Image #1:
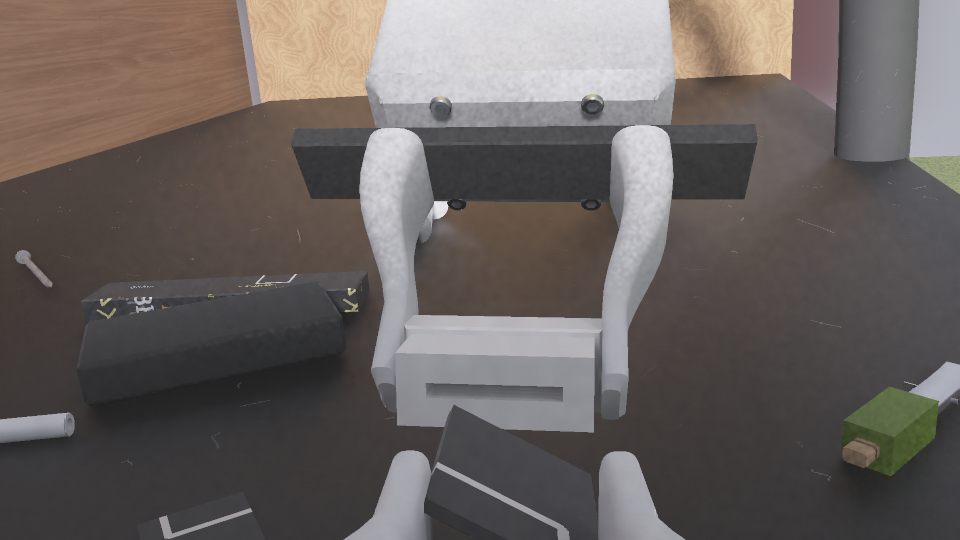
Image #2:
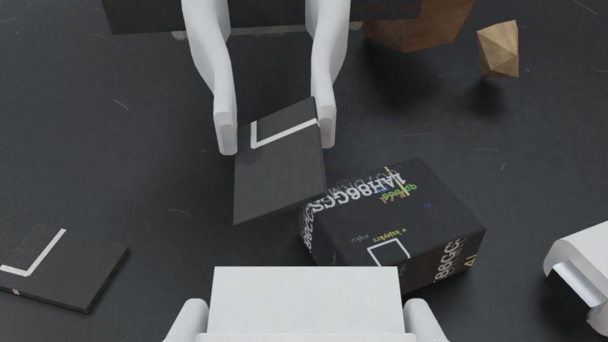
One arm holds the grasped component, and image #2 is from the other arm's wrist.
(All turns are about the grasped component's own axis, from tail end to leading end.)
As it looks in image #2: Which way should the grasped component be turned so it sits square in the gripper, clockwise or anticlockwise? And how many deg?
clockwise, 28°
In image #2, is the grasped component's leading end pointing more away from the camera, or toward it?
toward
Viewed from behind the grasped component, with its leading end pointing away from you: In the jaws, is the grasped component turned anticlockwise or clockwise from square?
clockwise
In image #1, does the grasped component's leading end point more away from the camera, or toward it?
away
